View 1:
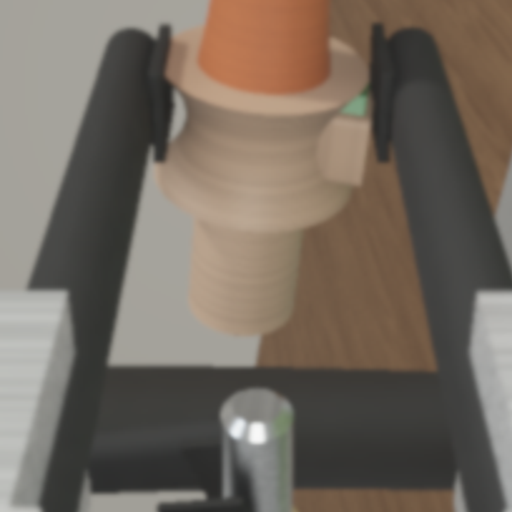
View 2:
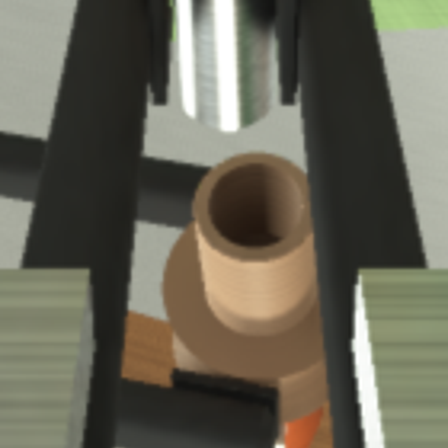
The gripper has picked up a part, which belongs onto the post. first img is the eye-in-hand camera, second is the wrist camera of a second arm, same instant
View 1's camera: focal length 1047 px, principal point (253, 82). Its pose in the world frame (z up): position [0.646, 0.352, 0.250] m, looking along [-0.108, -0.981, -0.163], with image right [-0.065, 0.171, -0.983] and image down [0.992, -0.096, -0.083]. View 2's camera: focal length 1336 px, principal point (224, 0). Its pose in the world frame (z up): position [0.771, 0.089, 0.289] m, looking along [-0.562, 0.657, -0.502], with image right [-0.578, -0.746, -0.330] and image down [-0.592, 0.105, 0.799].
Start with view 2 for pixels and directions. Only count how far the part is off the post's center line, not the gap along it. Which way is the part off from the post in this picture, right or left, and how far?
Right, 3 mm
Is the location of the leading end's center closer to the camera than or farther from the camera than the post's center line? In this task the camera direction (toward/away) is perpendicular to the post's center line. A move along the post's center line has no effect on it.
Closer
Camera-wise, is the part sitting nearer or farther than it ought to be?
nearer
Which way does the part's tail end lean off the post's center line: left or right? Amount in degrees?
Right, 1°
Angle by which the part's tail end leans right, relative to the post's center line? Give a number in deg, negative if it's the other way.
1
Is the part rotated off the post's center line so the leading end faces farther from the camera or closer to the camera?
Closer
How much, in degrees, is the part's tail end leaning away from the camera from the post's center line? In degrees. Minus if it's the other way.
5
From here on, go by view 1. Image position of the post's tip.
(257, 406)
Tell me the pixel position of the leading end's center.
(240, 302)
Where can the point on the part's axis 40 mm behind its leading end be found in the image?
(264, 58)
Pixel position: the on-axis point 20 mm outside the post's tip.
(255, 301)
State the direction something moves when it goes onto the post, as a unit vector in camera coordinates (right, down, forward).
[0.01, 0.89, 0.46]
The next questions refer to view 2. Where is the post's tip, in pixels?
(229, 100)
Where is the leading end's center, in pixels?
(255, 204)
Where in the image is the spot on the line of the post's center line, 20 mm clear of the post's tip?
(233, 197)
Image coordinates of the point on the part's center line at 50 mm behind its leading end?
(267, 361)
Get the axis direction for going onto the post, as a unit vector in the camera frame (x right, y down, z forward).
[-0.03, -0.67, -0.74]
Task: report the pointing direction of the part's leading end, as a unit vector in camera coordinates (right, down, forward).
[-0.05, -0.60, -0.80]
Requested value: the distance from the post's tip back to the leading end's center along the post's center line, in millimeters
17 mm
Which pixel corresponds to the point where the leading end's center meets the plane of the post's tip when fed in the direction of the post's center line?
(253, 120)
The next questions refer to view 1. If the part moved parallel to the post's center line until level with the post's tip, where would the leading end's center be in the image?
(242, 390)
